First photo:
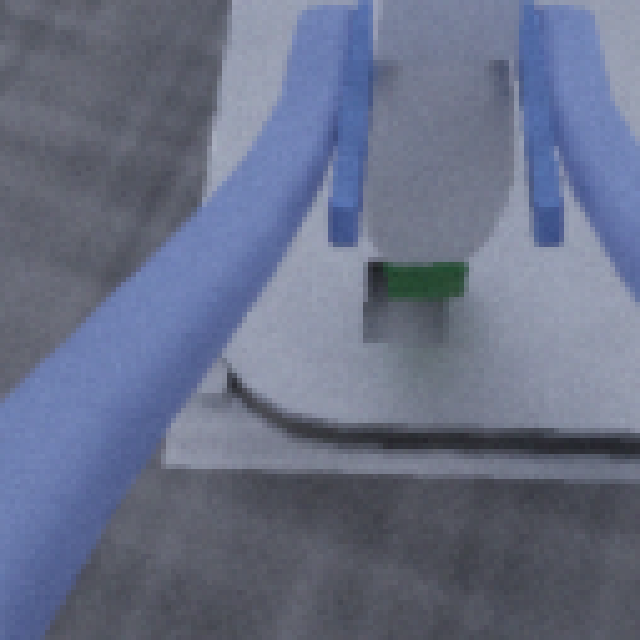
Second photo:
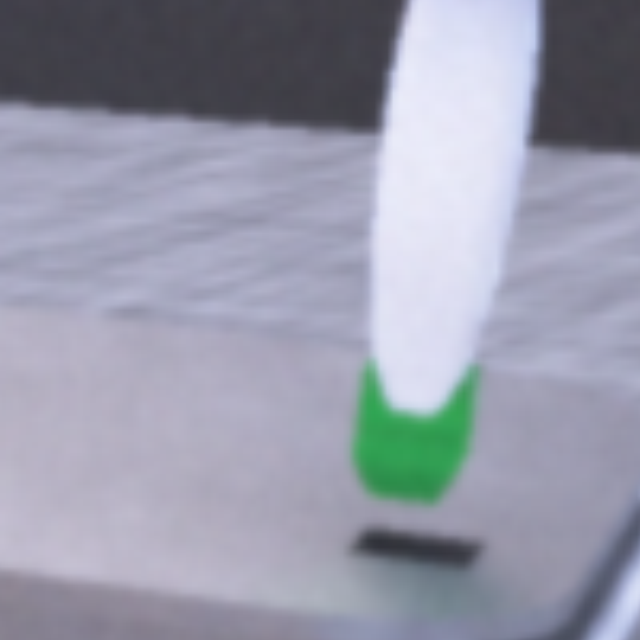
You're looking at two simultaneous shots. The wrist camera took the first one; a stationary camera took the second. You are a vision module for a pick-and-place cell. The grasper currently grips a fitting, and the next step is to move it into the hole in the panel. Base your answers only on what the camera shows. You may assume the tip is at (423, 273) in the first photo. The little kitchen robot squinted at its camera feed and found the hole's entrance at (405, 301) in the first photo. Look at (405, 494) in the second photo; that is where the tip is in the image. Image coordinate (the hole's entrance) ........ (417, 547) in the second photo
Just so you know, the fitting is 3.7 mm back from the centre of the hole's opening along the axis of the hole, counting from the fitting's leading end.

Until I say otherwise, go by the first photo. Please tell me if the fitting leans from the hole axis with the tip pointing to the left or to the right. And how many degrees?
Left, 1 deg
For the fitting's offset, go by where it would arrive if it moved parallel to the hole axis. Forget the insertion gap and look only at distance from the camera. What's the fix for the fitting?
Move it toward the camera.
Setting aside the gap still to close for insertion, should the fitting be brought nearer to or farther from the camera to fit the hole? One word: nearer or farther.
nearer
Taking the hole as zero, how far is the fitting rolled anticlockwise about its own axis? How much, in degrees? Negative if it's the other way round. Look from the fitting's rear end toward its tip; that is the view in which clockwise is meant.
4
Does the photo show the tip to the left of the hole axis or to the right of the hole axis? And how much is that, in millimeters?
Right, 2.0 mm
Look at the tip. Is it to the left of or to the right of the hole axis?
Right
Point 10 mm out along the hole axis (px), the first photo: (406, 264)
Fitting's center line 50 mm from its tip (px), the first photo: (443, 45)
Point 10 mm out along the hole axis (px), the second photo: (434, 425)
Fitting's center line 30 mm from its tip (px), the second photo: (457, 127)
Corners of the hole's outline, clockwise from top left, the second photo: (368, 526), (487, 543), (468, 569), (346, 552)
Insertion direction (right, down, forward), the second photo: [-0.14, 0.99, 0.02]
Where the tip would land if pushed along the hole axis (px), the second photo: (399, 539)
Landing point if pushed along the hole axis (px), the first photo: (422, 286)
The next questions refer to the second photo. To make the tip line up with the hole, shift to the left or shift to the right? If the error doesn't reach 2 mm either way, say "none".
none
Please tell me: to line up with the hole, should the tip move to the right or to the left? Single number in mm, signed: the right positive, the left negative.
1.6
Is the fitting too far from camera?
Yes
